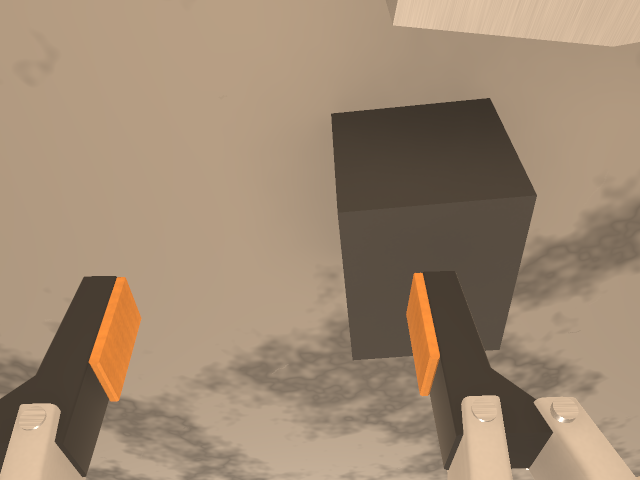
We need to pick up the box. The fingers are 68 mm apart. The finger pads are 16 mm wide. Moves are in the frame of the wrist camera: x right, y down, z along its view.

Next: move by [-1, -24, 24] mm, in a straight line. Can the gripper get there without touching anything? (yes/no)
no

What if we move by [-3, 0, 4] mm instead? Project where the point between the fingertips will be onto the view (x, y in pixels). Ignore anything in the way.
[262, 294]
